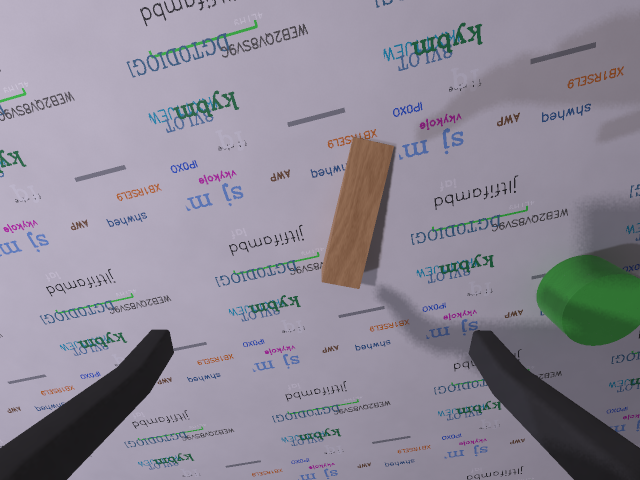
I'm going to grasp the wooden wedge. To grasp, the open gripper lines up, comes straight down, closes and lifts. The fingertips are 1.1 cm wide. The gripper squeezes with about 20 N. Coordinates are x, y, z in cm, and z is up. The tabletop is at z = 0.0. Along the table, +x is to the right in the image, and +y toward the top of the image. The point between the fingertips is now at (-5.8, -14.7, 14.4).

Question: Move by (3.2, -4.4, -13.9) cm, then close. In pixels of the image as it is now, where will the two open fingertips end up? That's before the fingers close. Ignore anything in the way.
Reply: (298, 269) and (427, 269)

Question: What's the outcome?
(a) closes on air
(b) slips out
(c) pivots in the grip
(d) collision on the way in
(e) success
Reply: e
